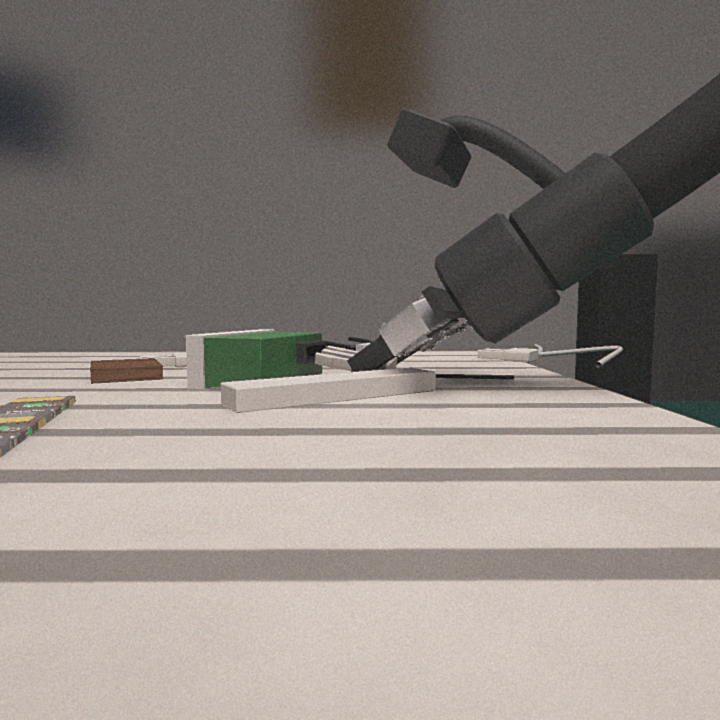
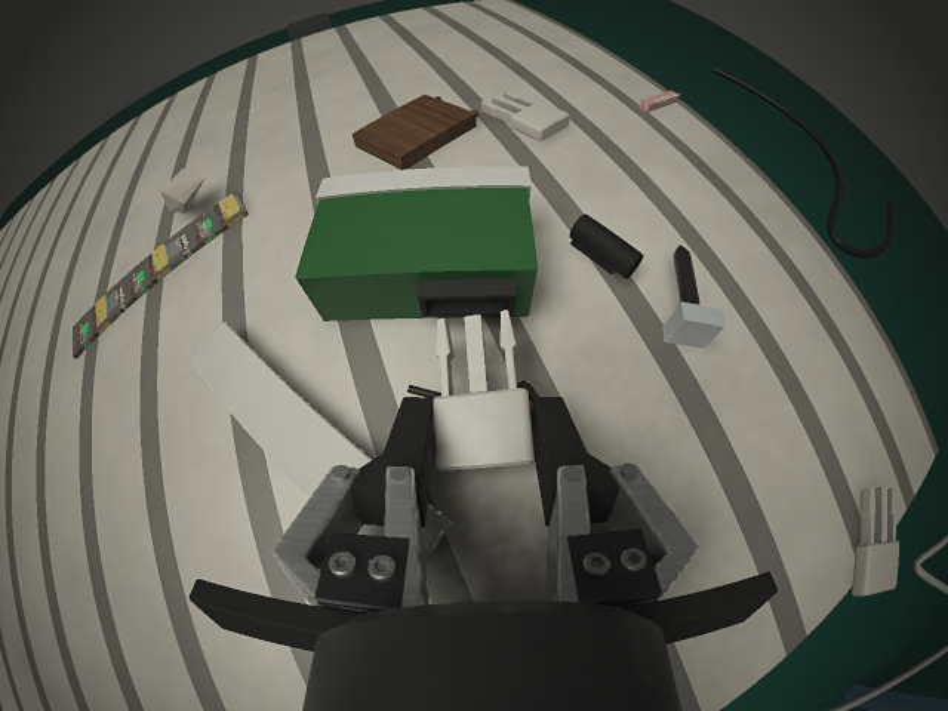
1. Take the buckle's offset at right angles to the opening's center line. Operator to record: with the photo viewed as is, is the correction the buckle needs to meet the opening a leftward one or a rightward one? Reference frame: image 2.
Leftward

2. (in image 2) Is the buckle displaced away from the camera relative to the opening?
Yes

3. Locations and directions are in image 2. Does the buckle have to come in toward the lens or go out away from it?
in

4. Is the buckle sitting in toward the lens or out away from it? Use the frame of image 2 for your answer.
out

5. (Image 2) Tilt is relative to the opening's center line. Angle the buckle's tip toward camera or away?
away

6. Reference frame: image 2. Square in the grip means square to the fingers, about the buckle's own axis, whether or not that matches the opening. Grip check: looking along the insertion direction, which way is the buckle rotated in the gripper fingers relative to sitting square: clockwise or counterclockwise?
Counterclockwise

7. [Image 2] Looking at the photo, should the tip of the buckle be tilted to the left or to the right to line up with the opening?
To the right.

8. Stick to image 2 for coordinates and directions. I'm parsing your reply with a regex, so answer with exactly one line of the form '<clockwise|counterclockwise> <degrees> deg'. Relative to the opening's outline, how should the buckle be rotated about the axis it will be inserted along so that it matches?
clockwise 8 deg
